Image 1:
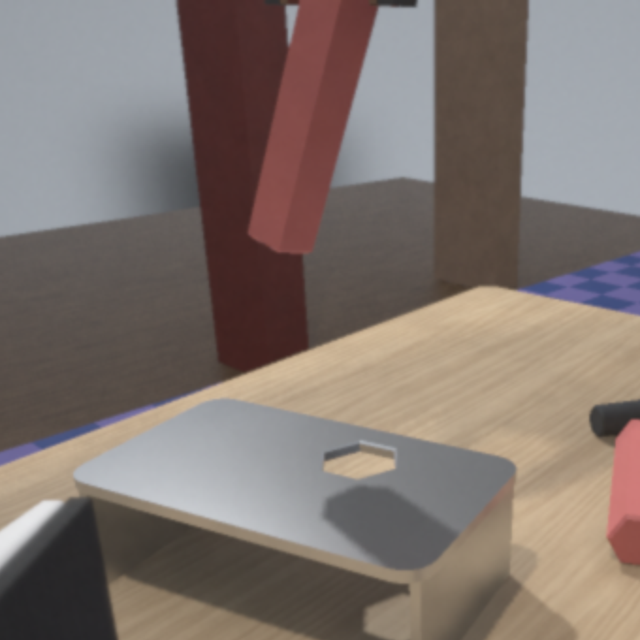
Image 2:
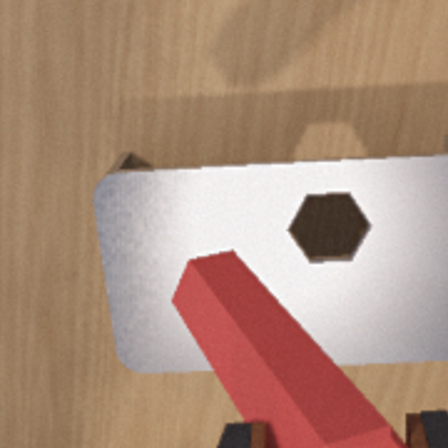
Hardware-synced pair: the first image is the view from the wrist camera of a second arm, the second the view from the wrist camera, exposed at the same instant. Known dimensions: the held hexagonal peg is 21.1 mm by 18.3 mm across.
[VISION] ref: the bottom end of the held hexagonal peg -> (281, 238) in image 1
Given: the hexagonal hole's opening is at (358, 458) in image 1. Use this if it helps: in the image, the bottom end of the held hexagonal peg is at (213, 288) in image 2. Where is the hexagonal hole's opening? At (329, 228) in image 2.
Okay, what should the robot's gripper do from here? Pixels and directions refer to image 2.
Tilt the held hexagonal peg's tail end 22° left, pivoting on its tip. Shift the held hexagonal peg 29 mm right and 6 mm to the far side. Then push it straight in.
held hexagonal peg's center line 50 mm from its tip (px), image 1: (324, 64)
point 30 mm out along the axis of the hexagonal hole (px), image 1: (354, 364)
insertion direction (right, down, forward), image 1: [-0.02, 0.90, 0.44]
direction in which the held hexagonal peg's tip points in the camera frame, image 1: [-0.34, 0.75, 0.56]
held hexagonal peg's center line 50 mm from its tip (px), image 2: (295, 397)
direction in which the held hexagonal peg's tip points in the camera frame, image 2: [-0.35, -0.37, 0.86]
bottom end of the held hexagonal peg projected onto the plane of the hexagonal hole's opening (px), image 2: (231, 204)
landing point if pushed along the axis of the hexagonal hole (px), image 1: (296, 429)
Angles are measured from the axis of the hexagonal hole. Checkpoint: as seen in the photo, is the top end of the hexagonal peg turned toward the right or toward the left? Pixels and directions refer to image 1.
right
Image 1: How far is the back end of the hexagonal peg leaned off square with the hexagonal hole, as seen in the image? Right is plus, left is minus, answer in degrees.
17°
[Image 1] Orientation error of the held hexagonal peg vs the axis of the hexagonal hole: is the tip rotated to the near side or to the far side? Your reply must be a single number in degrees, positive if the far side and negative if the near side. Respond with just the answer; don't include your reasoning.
14
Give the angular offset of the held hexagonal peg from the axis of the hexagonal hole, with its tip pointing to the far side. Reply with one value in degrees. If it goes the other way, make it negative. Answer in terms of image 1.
14
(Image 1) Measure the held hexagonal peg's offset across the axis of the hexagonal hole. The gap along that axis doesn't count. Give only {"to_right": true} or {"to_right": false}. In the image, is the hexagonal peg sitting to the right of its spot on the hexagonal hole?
{"to_right": false}
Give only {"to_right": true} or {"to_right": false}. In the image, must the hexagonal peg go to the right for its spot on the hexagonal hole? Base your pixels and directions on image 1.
{"to_right": true}
